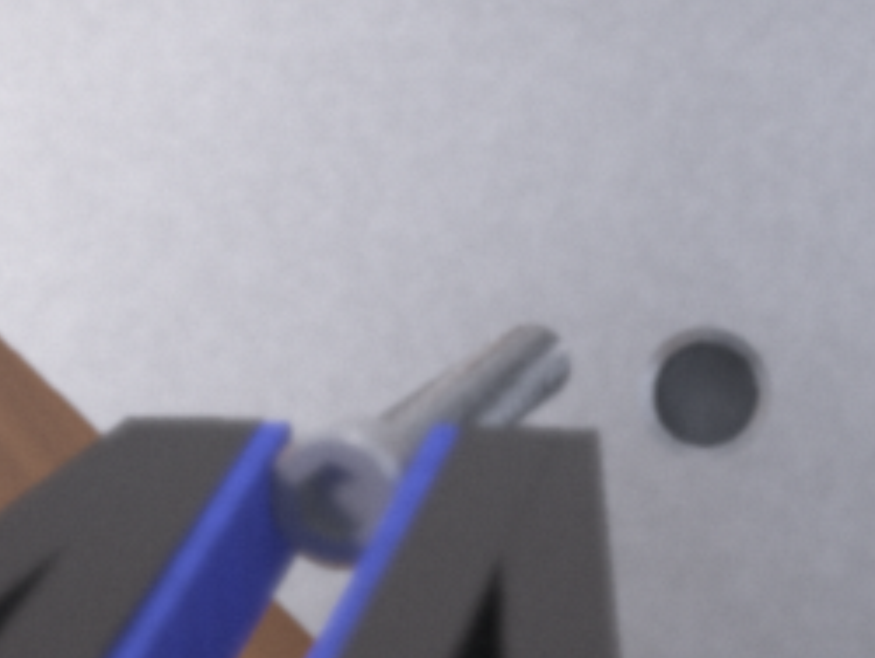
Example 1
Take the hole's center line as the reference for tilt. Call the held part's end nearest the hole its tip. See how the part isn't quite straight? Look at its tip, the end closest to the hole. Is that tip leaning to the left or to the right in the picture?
Right

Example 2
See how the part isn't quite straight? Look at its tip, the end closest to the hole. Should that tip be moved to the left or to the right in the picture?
Left

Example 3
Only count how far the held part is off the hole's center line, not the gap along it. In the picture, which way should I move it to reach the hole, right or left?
right

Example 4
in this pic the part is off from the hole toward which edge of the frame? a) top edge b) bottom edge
a

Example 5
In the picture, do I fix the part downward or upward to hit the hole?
Fix it downward in the picture.

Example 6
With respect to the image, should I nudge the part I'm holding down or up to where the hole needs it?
down

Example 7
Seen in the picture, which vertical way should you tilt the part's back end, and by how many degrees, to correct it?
Up, 15°
